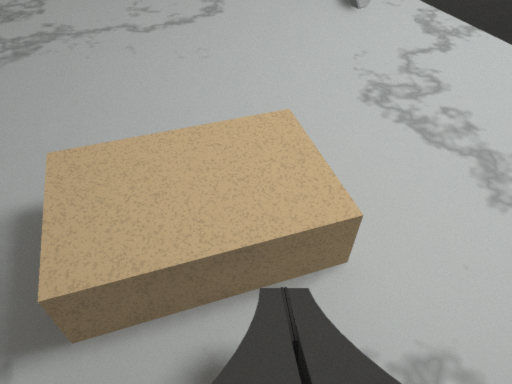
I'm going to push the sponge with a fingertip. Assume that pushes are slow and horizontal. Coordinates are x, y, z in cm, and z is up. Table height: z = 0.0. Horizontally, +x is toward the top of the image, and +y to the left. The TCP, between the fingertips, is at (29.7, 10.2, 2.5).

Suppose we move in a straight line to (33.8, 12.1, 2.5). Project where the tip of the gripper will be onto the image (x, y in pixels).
(229, 200)

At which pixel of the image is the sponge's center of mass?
(197, 207)

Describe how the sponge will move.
It slides, and turns counterclockwise by about 5° (seen from above).
